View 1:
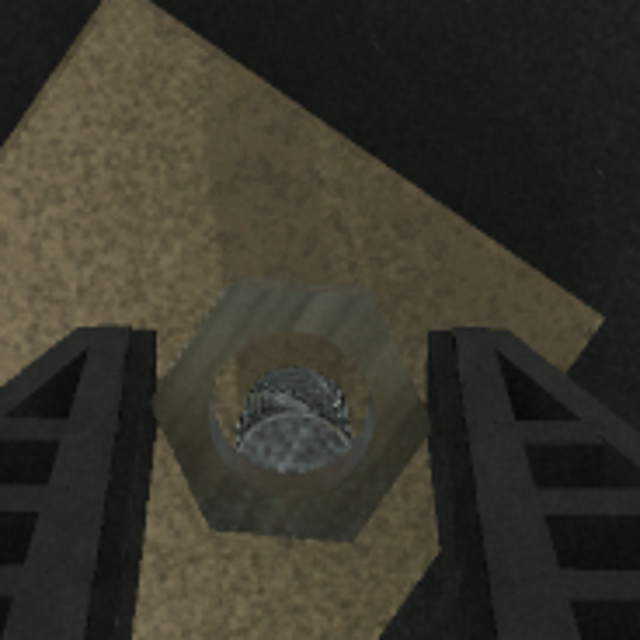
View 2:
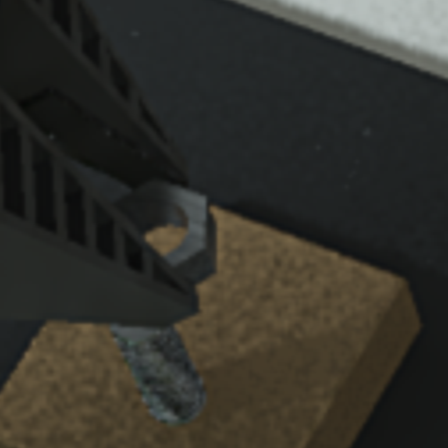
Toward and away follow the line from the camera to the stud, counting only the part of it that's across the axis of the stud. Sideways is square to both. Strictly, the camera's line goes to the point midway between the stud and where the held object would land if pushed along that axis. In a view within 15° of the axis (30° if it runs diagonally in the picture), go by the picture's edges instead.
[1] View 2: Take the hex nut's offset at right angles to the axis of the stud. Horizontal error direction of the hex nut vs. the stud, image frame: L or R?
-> R
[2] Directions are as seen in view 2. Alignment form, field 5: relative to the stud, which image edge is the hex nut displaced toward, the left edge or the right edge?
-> Right edge
